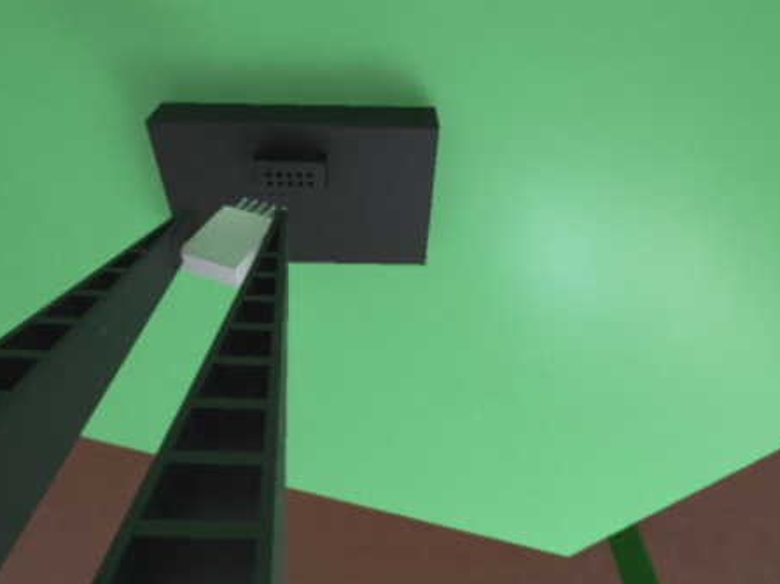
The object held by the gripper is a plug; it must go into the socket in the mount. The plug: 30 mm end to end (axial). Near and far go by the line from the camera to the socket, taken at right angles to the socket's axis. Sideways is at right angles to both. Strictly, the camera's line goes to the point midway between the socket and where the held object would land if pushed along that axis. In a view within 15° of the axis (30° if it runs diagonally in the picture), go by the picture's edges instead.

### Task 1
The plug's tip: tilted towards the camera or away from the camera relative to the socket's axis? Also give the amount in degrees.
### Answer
Towards, 8°

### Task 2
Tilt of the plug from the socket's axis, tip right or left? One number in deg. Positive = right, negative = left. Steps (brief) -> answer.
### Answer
Tip at (265, 208)
20 mm back along its center line: (229, 247)
If it were straight, that would be at (251, 249)
The difference has a component of 22.0 px left
At about 3.55 px/mm, that's 22.0 / 3.55 = 6.2 mm
Its rear end leans asin(6.2 / 20) = 18° that way, so its tip points right
Final answer: 18

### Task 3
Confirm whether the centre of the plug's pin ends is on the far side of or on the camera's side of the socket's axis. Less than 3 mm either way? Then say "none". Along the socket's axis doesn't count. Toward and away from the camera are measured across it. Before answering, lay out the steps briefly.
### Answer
Tip at (265, 208), socket at (289, 179)
Gap along the axis ≈ 13.8 mm
Pushed straight in, it lands at (273, 184)
Its miss has a component of 9.2 px away from the camera
Scale that way ≈ 2.38 px/mm
Offset = 9.2 / 2.38 = 3.9 mm
Final answer: Far side

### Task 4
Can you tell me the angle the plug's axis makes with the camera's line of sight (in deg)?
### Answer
50°

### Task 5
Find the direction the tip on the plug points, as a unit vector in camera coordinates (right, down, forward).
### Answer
[0.35, -0.55, 0.76]

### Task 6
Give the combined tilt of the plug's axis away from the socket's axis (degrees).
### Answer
20°
